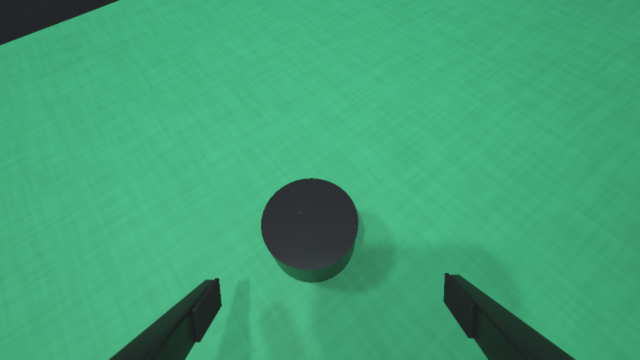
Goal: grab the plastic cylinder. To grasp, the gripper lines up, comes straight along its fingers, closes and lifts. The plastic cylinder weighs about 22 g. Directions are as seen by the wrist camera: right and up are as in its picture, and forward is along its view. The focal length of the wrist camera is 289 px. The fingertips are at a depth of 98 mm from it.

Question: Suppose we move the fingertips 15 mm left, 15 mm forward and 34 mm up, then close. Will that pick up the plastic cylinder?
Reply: No

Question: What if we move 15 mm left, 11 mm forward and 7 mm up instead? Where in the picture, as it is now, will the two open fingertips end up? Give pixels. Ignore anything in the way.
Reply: (190, 261) and (390, 257)
